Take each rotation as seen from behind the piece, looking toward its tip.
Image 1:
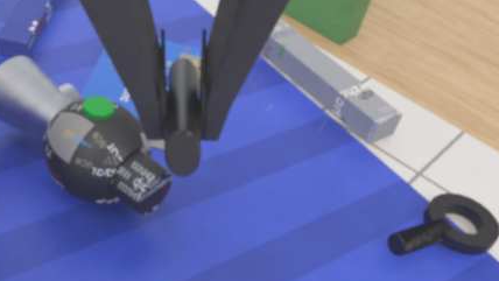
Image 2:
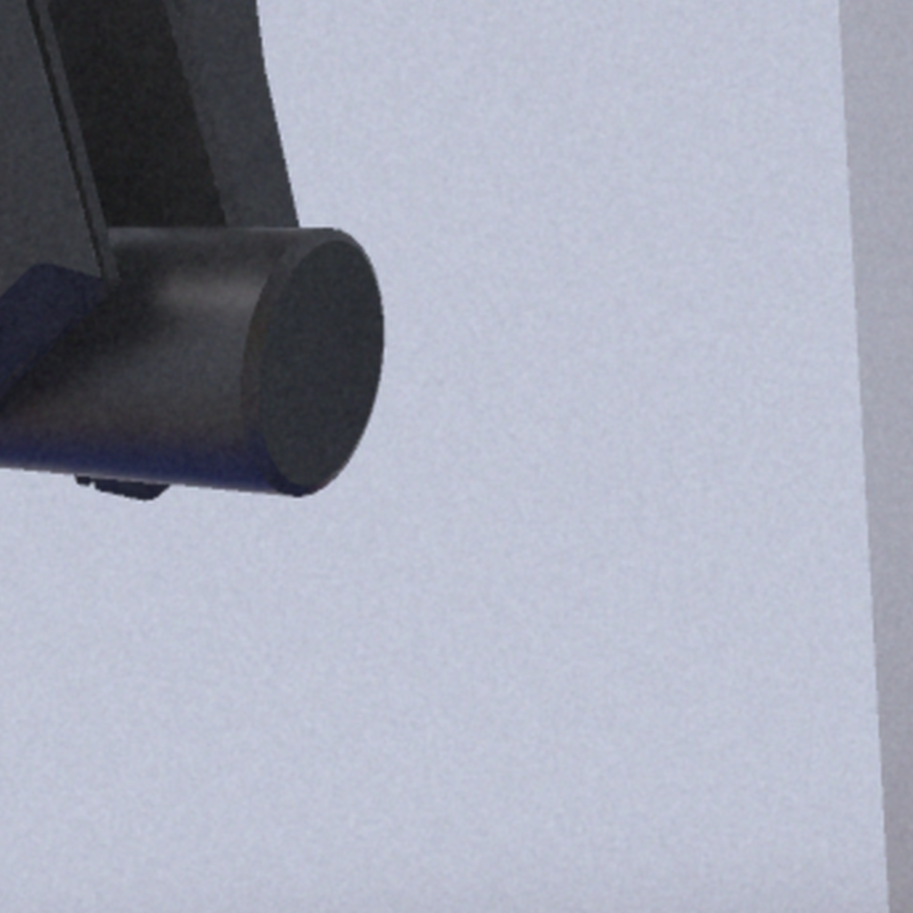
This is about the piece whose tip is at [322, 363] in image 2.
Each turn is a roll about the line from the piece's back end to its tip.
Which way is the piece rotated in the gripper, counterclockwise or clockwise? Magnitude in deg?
Counterclockwise, 1°

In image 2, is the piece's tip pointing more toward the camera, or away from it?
Toward
